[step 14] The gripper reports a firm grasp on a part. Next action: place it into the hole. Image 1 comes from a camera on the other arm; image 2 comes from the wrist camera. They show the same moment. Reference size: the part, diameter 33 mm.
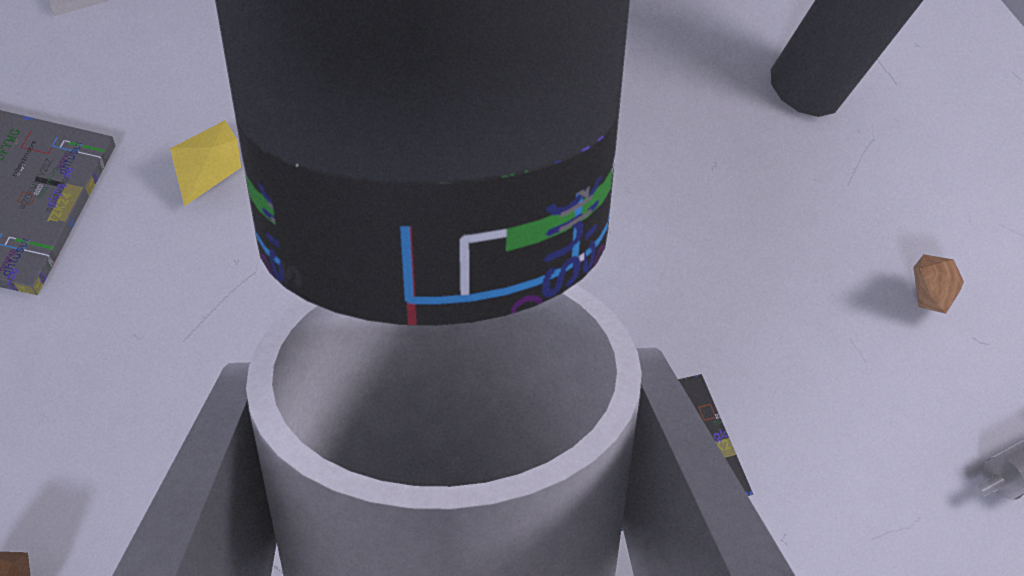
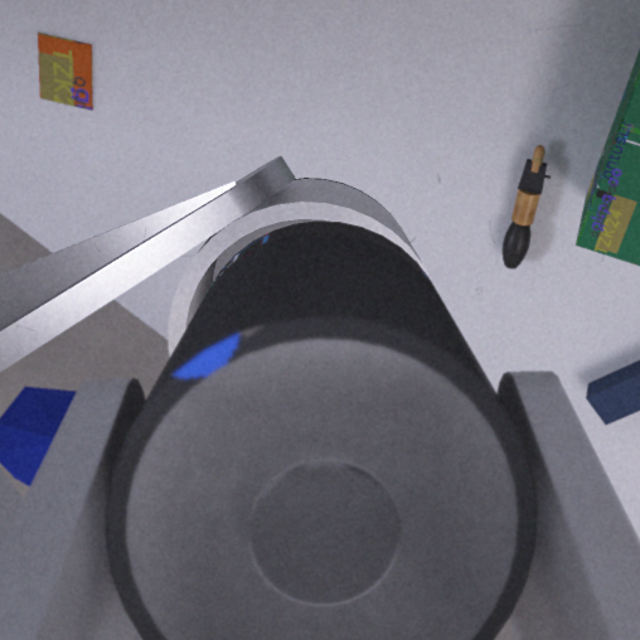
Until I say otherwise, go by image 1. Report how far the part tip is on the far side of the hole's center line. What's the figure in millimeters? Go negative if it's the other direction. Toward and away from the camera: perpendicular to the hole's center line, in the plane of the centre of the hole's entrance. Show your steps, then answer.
Image 1: tip at [434, 225], hole at [446, 358]
Image 2: tip at [323, 345], hole at [307, 338]
Let g be the gap along the axis, d the offset away from image 1's camera, and s the offset to the right in image 1
s ≈ -0.7 mm
In image 1 it looks 12.8 mm out along the axis: 0.78 g + 0.63 d = 12.8
In image 2 it looks 2.1 mm across the axis (right is positive): 0.81 d + 0.59 s = 2.1
Solving: g = 13.9 mm, d = 3.1 mm
Final answer: +3.1
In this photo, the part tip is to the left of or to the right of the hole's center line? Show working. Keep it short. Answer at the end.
Tip at [434, 225], hole at [446, 358]
Gap along the axis ≈ 13.9 mm
Pushed straight in, it lands at [439, 340]
Its miss has a component of 6.9 px to the left
Scale that way ≈ 9.7 px/mm
Offset = 6.9 / 9.7 = 0.7 mm
Final answer: Left
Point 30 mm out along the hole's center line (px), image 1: [438, 75]
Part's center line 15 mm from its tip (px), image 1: [429, 74]
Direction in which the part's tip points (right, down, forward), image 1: [-0.02, 0.83, 0.56]
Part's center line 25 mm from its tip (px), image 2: [323, 398]
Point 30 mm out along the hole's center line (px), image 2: [304, 396]
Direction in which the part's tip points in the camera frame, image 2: [-0.09, -0.17, 0.98]
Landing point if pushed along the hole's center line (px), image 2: [323, 323]
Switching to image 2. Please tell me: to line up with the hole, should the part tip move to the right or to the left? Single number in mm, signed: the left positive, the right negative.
+2.3
